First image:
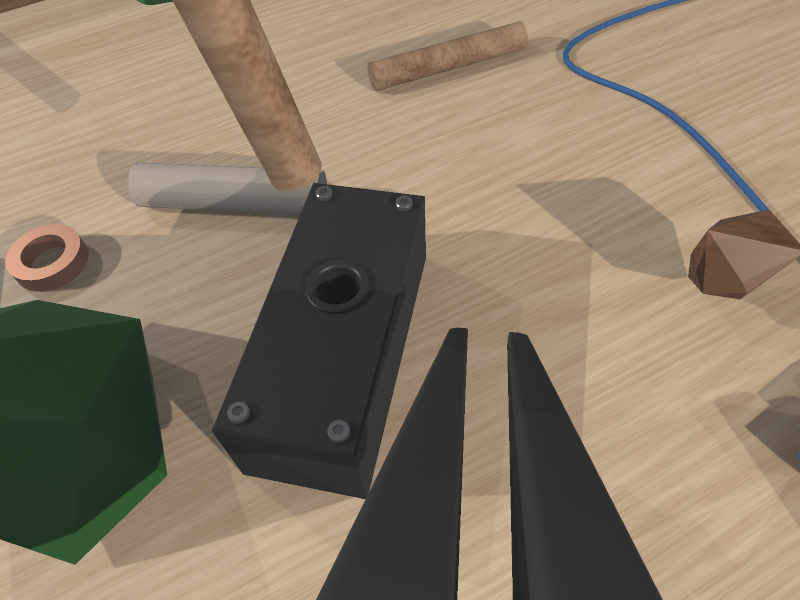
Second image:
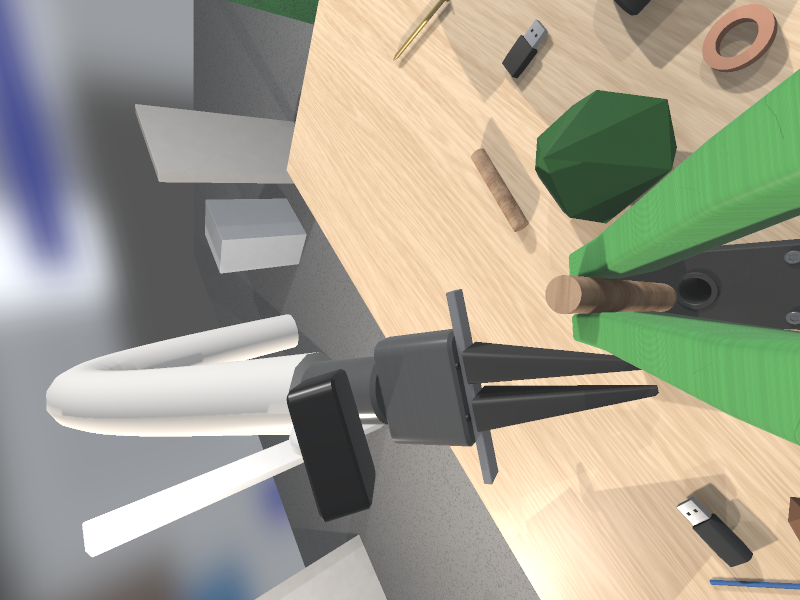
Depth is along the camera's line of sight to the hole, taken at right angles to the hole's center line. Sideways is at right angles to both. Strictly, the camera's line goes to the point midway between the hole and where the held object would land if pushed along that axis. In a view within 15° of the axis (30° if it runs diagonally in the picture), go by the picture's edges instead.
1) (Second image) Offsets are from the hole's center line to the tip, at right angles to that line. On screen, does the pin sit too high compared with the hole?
Yes
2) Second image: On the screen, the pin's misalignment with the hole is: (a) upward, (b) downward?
(a) upward
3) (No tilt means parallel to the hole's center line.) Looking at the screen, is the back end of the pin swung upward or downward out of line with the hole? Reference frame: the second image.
upward
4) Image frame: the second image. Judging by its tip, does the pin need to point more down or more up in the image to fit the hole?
up
